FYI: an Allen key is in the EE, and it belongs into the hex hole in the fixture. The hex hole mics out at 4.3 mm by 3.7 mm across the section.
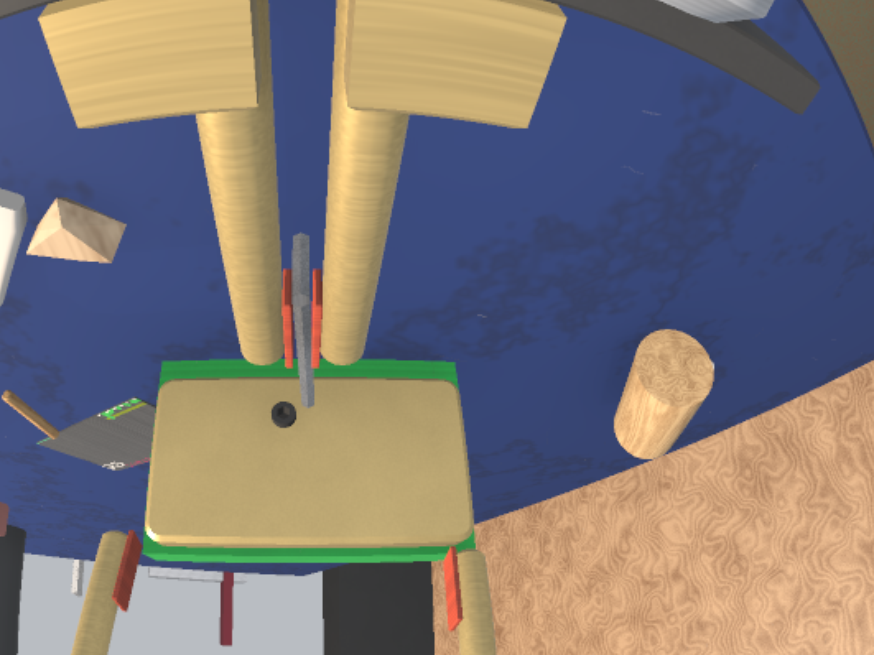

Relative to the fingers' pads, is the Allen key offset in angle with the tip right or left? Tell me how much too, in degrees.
right, 2.4 degrees

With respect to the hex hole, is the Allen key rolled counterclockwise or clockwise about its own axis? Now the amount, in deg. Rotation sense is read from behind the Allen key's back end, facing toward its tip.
Unclear from this view: somewhere between 8.0 degrees clockwise and 24.0 degrees counterclockwise. I'd look again from closer, or from another side.

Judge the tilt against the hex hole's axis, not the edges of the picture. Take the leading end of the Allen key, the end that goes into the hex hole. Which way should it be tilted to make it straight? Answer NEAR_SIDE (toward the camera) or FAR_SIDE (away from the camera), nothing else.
FAR_SIDE

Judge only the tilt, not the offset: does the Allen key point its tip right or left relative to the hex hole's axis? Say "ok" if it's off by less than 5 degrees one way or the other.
ok

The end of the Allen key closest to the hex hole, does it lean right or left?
It leans right.

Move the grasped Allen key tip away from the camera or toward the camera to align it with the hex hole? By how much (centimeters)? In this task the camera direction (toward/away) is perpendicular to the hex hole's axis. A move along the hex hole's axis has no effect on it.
away, 0.28 cm

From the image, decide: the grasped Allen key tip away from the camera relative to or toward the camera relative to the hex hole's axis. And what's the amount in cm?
toward, 0.28 cm
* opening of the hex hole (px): (283, 412)
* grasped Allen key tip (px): (308, 402)
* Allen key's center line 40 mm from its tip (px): (301, 305)
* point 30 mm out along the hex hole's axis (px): (279, 360)
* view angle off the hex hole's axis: 24.8 degrees
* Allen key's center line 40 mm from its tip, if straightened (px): (310, 314)
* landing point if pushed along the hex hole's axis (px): (307, 420)
